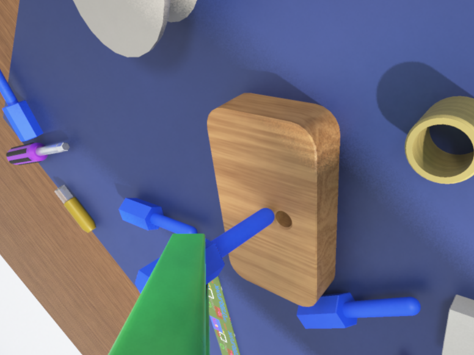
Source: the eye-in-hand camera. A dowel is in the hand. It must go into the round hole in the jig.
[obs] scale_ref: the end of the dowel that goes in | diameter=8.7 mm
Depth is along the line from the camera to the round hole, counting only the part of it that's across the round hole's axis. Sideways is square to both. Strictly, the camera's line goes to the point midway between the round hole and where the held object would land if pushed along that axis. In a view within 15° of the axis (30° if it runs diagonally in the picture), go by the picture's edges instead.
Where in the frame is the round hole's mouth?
(282, 220)
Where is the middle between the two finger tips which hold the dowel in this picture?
(191, 260)
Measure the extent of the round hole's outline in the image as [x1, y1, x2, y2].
[274, 211, 290, 228]
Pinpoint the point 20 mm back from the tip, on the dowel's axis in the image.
(243, 231)
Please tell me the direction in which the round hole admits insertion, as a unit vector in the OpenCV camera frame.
[0.60, -0.52, 0.61]
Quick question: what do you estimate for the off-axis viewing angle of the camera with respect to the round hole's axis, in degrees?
50
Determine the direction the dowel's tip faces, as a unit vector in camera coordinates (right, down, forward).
[0.67, -0.42, 0.62]
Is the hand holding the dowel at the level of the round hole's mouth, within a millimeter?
Yes
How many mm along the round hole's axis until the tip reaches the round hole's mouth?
0.3 mm
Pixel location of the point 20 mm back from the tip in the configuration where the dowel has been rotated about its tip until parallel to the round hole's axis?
(246, 235)
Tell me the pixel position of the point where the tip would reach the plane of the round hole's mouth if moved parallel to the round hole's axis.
(271, 212)
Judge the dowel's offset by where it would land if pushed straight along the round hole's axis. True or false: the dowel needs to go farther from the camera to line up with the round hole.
False
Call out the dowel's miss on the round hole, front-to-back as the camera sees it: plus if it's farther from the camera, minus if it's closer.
+2.3 mm
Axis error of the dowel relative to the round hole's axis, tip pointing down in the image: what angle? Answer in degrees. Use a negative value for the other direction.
7
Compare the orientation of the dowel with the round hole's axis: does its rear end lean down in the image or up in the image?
Up
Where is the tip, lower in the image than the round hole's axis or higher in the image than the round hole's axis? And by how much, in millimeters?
6.4 mm higher
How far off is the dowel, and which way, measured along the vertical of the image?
6.4 mm toward the top
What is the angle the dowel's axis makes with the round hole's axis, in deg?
7
